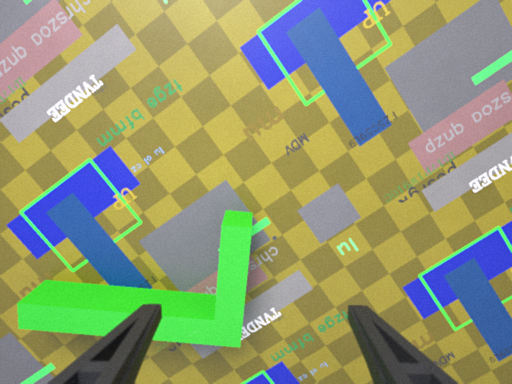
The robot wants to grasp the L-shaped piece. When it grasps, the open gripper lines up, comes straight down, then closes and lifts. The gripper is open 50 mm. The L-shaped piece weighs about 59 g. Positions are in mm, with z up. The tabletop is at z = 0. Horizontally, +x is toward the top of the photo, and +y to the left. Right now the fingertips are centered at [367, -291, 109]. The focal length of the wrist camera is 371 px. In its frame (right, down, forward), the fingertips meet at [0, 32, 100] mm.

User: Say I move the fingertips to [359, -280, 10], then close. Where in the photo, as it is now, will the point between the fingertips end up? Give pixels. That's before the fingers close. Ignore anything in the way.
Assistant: [234, 223]

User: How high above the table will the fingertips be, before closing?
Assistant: 10 mm

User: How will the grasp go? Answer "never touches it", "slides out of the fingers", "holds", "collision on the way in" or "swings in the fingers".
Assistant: holds

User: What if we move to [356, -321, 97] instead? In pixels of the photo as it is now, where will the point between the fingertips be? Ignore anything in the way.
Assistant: [352, 319]

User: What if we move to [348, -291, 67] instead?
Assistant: [255, 296]

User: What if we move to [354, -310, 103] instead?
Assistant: [320, 337]

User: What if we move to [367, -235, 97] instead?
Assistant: [69, 289]

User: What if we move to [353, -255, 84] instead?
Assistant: [149, 305]

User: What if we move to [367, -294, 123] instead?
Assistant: [269, 344]
